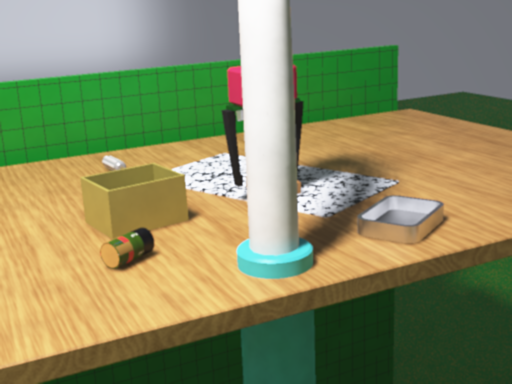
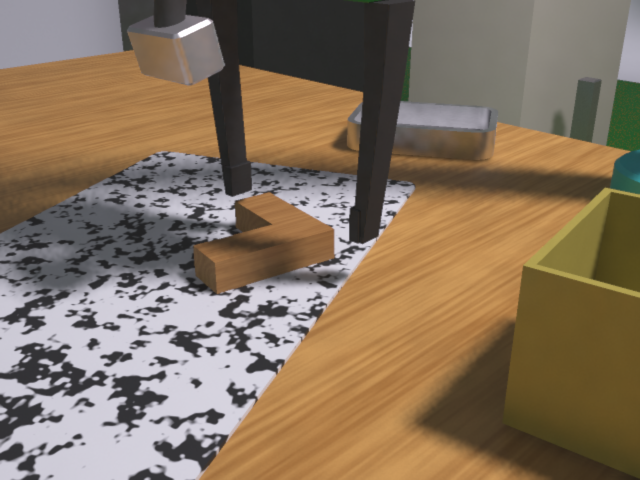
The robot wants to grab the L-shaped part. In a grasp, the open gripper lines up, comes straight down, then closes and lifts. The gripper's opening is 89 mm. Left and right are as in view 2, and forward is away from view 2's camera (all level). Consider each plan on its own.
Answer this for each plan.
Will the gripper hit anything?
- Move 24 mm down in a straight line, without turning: Yes.
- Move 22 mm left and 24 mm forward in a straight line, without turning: No.
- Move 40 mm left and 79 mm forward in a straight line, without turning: No.
